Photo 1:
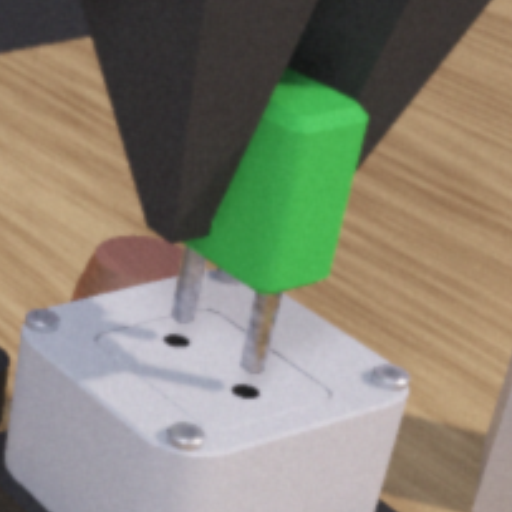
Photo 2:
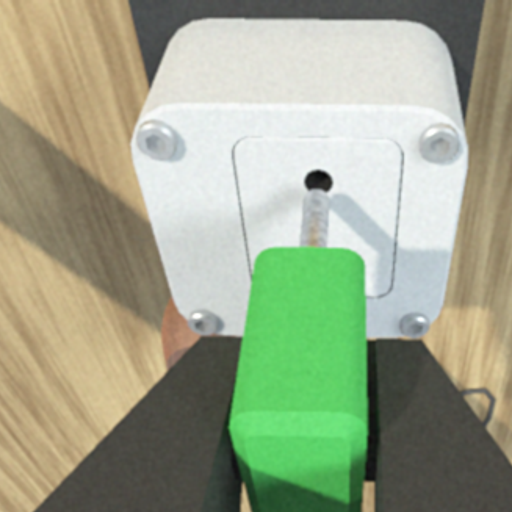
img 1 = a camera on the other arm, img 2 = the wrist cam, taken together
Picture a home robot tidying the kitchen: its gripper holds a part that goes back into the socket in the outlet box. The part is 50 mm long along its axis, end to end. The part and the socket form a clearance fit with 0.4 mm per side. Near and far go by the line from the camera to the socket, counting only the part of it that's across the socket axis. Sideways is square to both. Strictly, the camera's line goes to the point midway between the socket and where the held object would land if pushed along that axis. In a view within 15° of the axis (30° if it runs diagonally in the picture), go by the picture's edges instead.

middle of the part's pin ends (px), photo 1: (216, 343)
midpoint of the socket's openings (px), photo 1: (210, 365)
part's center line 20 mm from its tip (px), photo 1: (236, 244)
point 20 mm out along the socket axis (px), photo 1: (230, 269)
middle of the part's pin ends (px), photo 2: (318, 244)
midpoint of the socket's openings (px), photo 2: (320, 227)
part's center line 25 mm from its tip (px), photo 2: (311, 349)
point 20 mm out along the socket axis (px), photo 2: (315, 304)
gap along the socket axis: 4.8 mm
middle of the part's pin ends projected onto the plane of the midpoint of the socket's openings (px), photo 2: (319, 226)
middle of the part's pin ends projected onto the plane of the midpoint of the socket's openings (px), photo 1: (211, 365)
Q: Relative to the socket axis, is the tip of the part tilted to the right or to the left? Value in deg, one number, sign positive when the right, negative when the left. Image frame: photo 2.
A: 0
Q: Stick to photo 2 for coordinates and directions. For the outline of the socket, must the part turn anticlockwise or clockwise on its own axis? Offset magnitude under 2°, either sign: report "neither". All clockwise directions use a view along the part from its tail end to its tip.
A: neither
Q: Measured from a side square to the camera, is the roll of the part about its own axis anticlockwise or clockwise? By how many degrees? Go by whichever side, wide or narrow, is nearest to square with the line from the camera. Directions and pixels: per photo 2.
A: anticlockwise, 5°
